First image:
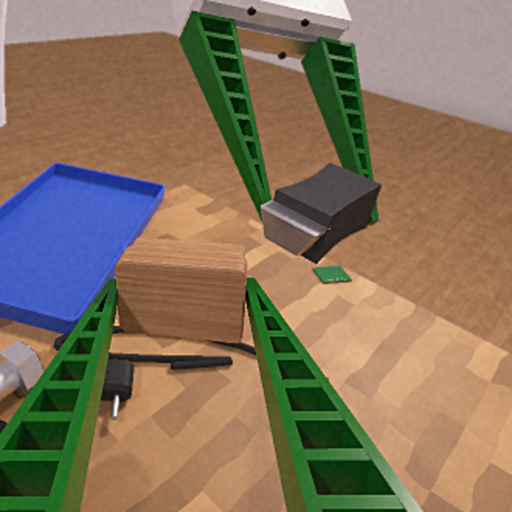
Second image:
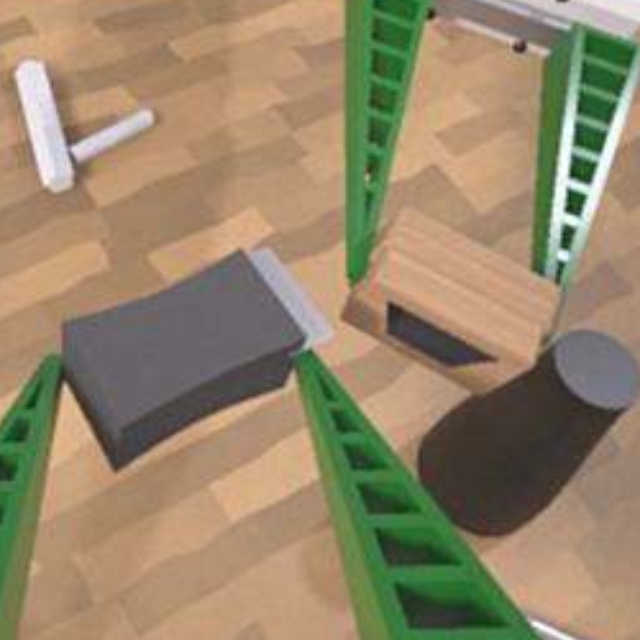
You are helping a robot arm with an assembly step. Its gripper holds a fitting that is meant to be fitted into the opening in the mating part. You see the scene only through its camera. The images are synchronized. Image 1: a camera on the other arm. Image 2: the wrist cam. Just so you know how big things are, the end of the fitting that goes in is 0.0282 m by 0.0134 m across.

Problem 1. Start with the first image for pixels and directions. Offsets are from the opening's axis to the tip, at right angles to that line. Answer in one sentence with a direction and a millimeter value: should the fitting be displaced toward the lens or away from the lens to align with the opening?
It should be displaced 16.0 mm away from the lens.

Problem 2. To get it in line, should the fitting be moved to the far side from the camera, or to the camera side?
To the far side from the camera, 16.0 mm.

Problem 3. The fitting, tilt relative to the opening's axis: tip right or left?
Left

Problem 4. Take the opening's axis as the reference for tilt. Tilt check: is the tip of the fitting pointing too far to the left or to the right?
left

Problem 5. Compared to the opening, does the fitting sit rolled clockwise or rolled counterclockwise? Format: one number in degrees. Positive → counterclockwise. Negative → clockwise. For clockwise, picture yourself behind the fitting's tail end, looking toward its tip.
10

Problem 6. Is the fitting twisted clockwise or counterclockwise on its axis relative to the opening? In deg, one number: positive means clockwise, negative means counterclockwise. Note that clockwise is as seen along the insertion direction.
-10

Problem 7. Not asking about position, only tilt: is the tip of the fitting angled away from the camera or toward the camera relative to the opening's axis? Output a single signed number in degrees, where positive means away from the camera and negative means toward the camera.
7

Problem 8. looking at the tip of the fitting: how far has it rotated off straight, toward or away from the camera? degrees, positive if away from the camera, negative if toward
+7°
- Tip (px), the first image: (283, 234)
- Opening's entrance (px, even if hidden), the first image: (189, 271)
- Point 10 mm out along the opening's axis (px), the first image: (193, 260)
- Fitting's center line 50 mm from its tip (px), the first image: (341, 199)
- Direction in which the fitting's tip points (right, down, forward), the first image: [-0.70, 0.32, -0.64]
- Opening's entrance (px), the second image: (430, 340)
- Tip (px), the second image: (295, 303)
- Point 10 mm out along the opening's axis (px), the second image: (418, 372)
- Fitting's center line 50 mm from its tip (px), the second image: (114, 387)
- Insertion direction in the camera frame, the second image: [0.46, -0.75, 0.48]
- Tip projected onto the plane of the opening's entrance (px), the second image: (320, 253)
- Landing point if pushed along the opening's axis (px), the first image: (283, 252)

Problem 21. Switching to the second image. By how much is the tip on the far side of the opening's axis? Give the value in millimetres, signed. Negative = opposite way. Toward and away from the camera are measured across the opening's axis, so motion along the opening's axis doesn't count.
-19.1

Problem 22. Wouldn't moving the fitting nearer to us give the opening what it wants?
No
